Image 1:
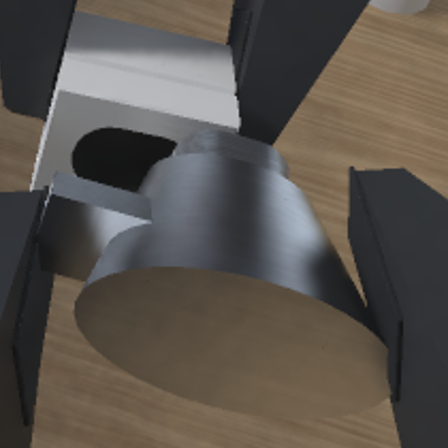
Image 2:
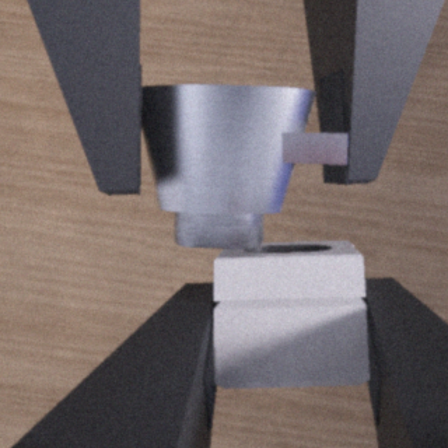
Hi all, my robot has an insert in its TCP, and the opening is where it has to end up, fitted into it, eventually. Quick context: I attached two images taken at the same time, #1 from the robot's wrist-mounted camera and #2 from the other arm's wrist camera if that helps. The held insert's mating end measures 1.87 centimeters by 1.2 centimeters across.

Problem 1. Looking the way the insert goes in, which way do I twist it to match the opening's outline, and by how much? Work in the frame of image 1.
Counterclockwise, 2.5°
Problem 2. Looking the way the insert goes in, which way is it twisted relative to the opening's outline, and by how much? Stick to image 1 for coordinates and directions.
Clockwise, 2.5°
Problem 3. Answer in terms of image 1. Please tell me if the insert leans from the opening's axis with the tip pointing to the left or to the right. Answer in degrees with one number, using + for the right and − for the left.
+2.3
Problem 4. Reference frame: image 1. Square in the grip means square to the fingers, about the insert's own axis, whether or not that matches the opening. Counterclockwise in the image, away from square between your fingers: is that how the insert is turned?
No
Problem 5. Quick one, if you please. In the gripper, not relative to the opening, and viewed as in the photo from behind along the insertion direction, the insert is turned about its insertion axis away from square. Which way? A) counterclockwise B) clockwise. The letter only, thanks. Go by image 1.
B
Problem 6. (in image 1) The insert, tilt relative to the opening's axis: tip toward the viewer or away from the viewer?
away
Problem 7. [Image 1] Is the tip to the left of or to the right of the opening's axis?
right
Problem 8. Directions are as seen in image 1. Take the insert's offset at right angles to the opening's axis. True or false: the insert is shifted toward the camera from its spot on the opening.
True
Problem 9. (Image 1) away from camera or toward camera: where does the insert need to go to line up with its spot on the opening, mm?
away from camera, 1 mm
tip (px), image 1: (229, 166)
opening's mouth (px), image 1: (132, 164)
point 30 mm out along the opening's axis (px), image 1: (120, 337)
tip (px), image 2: (218, 243)
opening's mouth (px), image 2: (288, 248)
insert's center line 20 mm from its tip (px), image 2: (222, 145)
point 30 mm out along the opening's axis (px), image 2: (284, 110)
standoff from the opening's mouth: 2 mm
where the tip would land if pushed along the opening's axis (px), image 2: (218, 254)
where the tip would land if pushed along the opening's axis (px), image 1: (228, 156)
